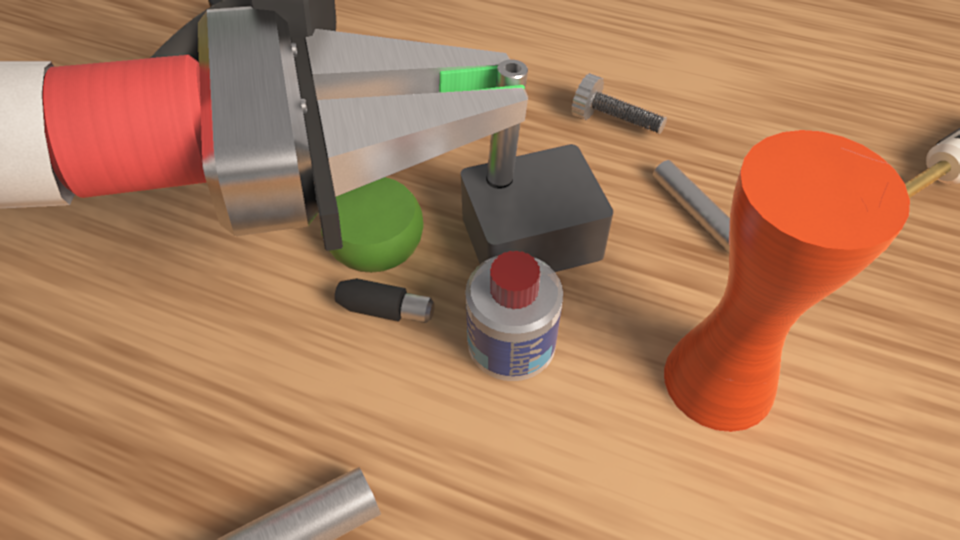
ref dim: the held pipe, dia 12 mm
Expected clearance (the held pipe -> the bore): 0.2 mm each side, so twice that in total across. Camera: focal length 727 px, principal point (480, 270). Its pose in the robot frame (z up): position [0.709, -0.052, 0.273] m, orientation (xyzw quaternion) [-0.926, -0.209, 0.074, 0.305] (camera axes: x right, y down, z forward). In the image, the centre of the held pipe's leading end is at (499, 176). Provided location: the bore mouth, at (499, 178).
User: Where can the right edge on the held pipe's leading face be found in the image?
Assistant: (513, 177)
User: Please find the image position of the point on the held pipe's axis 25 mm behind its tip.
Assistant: (505, 133)
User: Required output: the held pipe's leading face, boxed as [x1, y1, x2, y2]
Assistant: [486, 167, 513, 185]
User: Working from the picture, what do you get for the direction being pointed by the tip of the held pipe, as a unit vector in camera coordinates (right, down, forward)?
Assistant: [-0.07, 0.63, 0.77]
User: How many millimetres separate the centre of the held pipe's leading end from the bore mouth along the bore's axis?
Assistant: 2.5 mm
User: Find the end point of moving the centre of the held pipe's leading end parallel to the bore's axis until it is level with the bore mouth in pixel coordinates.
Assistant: (499, 179)
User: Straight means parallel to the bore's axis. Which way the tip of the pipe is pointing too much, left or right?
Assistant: It points too much to the left.
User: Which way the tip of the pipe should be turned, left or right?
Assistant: It should be turned to the right.
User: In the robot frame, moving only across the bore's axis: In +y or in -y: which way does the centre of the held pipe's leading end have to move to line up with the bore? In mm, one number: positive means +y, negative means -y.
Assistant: 0.6
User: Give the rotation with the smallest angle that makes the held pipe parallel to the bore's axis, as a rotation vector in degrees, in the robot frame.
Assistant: [4, -3, 0]
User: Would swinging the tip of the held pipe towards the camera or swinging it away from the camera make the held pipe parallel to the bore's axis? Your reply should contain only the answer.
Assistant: Away
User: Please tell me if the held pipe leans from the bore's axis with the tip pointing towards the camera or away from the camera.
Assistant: Towards
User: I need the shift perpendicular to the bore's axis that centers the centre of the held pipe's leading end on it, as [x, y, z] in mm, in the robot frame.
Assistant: [-0.4, 0.6, 0.0]
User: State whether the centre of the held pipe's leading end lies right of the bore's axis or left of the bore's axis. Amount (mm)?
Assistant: 0.1 mm right
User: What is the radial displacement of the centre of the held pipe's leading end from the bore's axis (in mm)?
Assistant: 0.7
